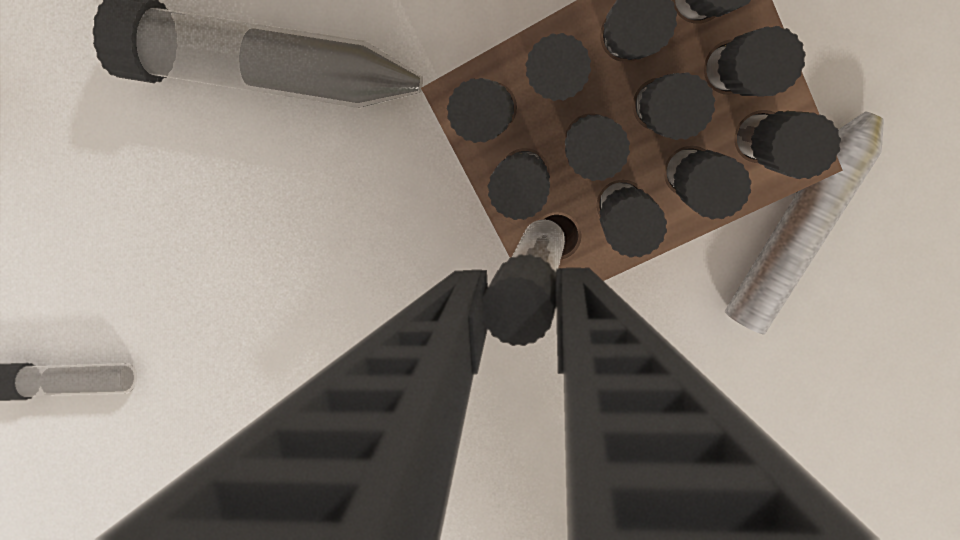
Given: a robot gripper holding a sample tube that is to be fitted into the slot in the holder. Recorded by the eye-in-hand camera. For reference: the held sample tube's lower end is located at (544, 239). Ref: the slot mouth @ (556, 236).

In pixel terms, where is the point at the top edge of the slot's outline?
(557, 215)

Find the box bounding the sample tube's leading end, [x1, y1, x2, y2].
[525, 220, 562, 257]

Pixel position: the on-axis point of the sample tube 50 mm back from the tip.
(517, 309)

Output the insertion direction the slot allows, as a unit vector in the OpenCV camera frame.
[0.11, -0.25, 0.96]

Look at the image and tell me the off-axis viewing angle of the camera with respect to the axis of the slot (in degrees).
12°

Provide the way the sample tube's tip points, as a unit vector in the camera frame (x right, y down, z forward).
[0.18, -0.28, 0.94]

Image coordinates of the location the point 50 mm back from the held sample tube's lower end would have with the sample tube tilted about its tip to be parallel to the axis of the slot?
(539, 301)

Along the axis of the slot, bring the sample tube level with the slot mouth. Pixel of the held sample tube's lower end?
(544, 235)

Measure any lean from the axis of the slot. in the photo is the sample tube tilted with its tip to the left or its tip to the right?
right

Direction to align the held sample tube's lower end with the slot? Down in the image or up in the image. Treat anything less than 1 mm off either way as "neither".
neither

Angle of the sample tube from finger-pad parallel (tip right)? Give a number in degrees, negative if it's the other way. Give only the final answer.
4
